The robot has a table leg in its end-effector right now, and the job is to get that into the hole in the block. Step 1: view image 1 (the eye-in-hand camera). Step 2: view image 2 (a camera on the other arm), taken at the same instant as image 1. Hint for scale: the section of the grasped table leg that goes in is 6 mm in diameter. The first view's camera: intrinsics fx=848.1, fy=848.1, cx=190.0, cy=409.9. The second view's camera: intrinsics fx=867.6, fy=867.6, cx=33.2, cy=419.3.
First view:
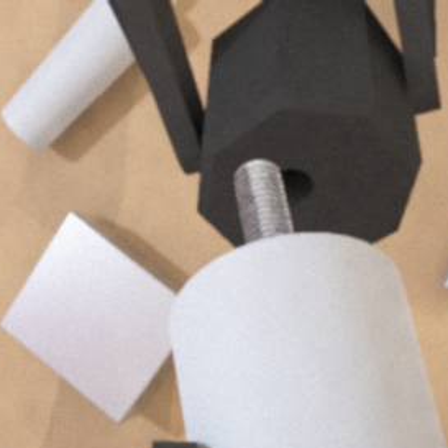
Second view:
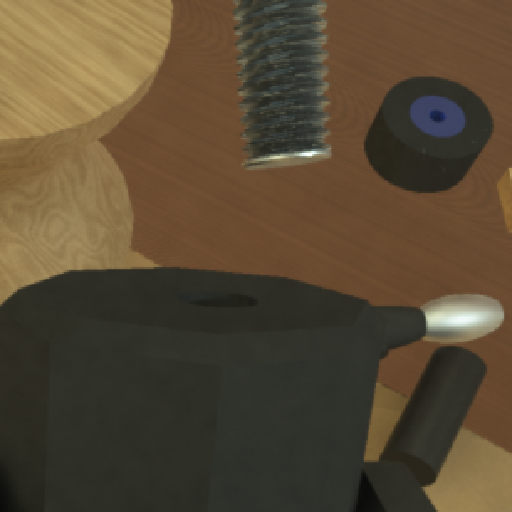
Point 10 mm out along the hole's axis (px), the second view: x=228, y=176

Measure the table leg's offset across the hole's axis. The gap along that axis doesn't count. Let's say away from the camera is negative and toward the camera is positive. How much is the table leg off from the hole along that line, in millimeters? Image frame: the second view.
+11.6 mm

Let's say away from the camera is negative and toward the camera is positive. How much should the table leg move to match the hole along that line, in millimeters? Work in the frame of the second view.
-11.6 mm
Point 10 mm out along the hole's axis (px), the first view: x=290, y=235
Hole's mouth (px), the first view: x=290, y=188
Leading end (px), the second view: x=286, y=163
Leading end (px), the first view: x=256, y=176

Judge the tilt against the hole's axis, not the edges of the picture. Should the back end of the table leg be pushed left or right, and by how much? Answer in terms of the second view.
Right, 9°

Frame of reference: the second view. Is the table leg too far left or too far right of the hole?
right

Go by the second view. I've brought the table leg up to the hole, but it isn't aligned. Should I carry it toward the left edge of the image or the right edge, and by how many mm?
The left edge, 4.0 mm
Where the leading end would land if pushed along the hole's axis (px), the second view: x=266, y=332
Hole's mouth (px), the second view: x=217, y=299
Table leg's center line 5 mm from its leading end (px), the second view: x=282, y=85
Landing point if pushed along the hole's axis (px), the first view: x=257, y=121

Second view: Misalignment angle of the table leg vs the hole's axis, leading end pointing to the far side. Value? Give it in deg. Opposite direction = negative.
-6

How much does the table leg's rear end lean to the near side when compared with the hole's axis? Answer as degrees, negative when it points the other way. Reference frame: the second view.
-6
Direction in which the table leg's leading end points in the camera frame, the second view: [0.10, 0.98, 0.18]
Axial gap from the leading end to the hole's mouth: 11.6 mm
